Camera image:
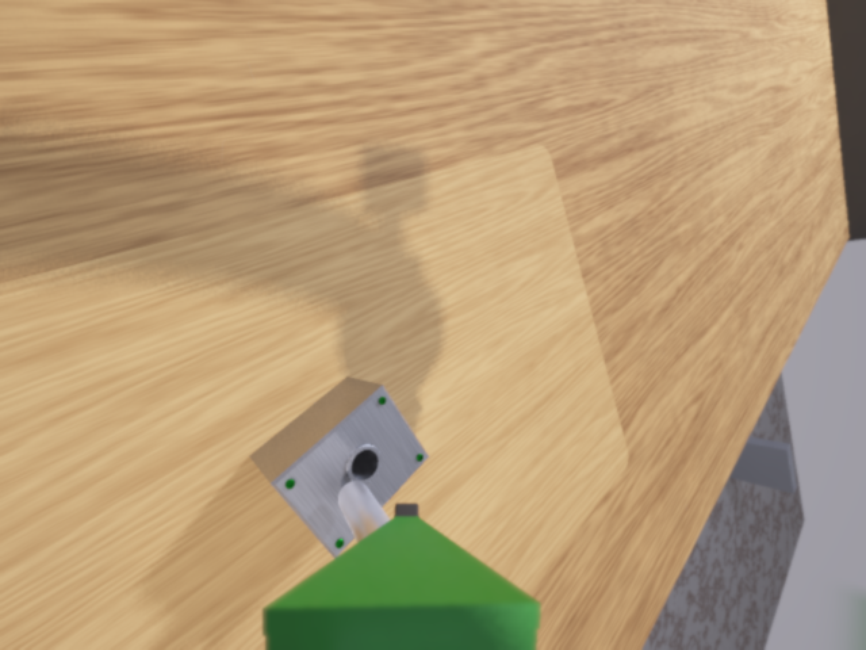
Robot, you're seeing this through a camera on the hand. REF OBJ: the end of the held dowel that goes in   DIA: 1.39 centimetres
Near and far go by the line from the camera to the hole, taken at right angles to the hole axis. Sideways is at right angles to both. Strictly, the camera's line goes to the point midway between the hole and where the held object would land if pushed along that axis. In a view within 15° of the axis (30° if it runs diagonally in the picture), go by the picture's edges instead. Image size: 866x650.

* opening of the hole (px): (365, 464)
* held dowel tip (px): (353, 496)
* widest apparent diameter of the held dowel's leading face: 34 px
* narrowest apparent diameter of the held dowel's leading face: 28 px
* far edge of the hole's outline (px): (375, 472)
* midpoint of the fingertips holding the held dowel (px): (405, 578)
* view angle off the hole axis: 32 degrees
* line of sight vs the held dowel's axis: 26 degrees
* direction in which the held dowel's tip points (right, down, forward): [-0.42, 0.01, 0.91]
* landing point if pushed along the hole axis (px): (346, 490)

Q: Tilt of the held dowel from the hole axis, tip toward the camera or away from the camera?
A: away

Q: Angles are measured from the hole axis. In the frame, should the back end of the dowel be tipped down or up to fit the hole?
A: up
